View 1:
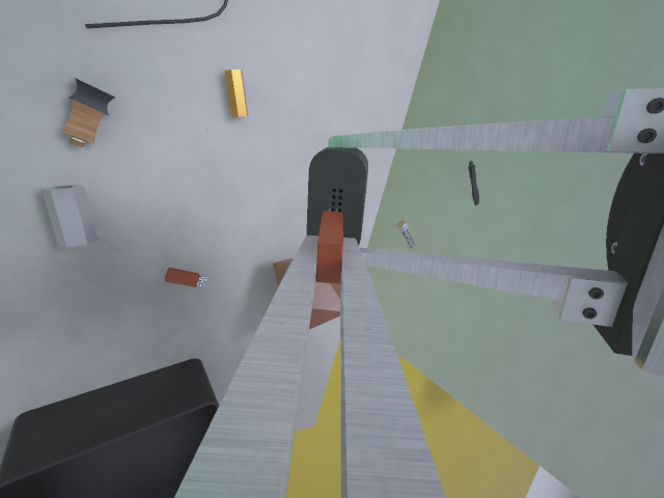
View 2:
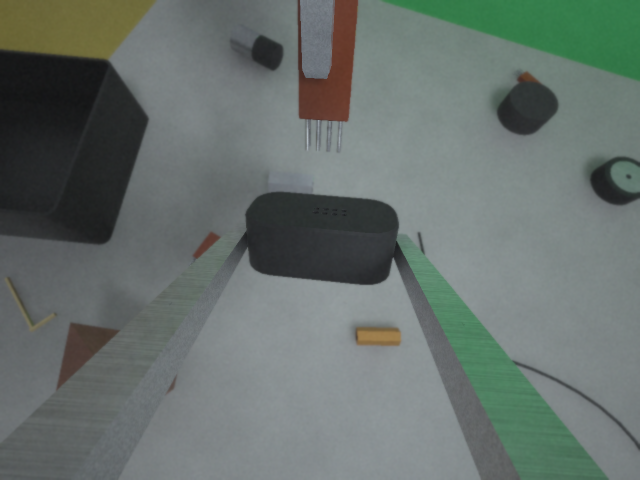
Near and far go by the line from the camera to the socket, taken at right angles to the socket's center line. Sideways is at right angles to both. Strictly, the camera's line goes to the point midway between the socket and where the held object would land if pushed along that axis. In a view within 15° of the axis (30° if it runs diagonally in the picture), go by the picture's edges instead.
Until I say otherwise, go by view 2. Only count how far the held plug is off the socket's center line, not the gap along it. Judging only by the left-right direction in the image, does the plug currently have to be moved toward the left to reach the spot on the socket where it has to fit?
No

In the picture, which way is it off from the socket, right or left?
left

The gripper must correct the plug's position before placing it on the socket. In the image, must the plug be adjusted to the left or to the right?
To the right

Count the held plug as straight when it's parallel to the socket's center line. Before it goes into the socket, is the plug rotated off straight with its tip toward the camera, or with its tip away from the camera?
It's rotated with its tip away from the camera.

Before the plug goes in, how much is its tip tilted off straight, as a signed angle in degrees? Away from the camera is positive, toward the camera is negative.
+6°
